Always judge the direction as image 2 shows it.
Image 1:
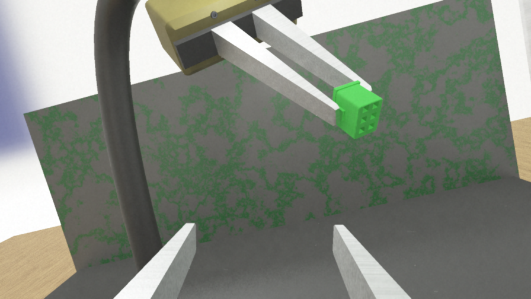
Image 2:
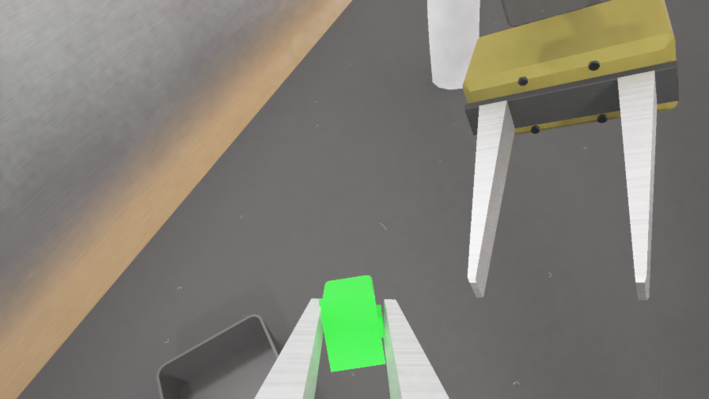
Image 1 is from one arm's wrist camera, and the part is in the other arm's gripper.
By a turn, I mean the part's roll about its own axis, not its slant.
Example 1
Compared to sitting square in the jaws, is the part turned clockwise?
No

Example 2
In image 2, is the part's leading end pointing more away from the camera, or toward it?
Away
